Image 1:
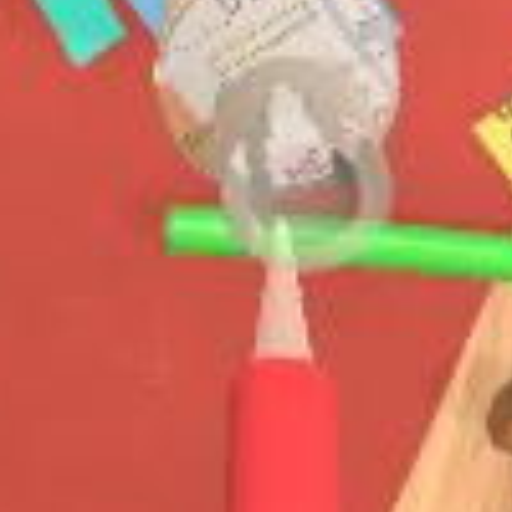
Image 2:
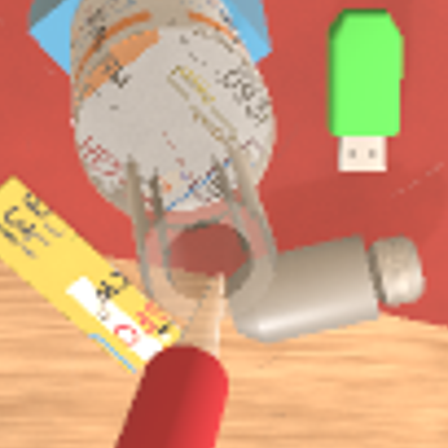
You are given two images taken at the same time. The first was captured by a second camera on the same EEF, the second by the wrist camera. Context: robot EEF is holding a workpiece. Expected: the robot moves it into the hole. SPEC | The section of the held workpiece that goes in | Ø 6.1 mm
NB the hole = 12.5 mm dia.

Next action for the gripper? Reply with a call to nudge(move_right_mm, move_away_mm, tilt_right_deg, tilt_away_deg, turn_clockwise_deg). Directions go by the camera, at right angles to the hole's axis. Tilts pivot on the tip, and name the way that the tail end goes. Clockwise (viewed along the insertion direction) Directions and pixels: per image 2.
nudge(-1.1, 3.4, 13, 5, 0)
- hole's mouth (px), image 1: (306, 195)
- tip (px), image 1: (281, 223)
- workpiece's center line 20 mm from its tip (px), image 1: (281, 339)
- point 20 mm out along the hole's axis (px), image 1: (321, 258)
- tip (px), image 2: (219, 275)
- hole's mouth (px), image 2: (208, 262)
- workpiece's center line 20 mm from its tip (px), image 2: (197, 347)
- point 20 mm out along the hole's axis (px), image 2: (225, 333)
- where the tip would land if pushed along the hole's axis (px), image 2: (210, 239)
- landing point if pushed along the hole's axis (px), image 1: (275, 190)

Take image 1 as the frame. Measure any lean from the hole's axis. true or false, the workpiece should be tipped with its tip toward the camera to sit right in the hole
false

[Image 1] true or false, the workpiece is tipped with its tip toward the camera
true

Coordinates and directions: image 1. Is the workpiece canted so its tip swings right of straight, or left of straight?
Right
